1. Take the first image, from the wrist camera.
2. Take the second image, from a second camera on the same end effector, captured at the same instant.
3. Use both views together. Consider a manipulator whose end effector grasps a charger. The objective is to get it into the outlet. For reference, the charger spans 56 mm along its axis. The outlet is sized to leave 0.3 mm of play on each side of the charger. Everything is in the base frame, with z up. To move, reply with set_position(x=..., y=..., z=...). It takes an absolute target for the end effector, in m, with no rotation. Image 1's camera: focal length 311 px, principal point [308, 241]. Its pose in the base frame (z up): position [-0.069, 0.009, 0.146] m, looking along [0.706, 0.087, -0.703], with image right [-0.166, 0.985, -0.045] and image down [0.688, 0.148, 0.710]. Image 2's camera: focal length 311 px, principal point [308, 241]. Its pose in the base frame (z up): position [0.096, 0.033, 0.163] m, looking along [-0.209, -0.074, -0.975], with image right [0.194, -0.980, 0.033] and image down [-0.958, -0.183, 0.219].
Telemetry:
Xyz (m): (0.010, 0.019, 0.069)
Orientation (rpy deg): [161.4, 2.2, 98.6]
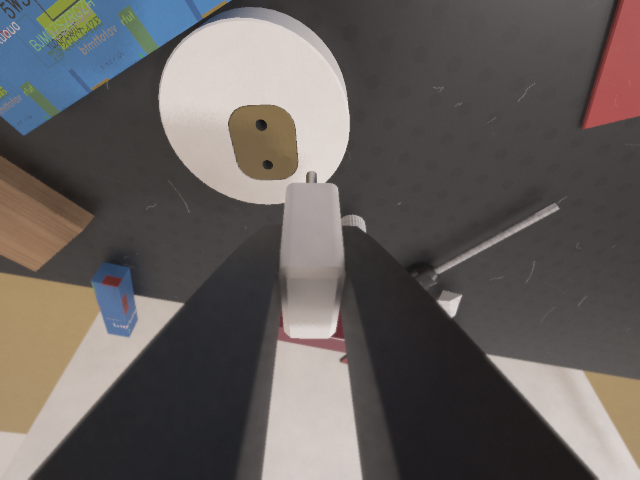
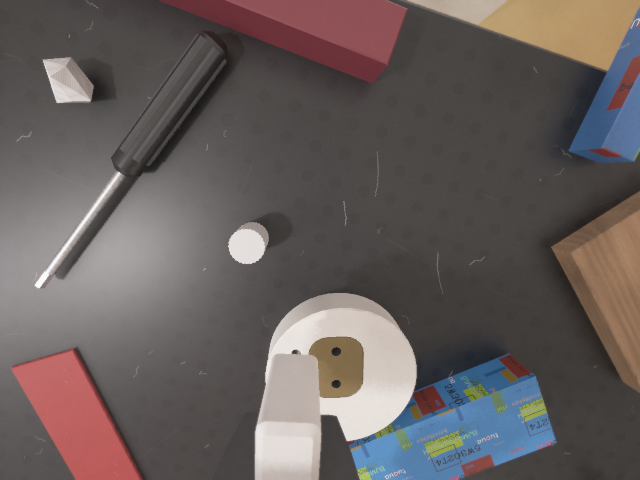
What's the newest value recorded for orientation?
[161.4, 2.2, 98.6]
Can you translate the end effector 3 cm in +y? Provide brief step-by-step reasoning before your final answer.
Now at (0.010, 0.019, 0.069)
Move by (0.000, 0.030, 0.000)
x: 0.010 + 0.000 = 0.010
y: 0.019 + 0.030 = 0.049
z: 0.069 + 0.000 = 0.069
So: set_position(x=0.010, y=0.049, z=0.069)
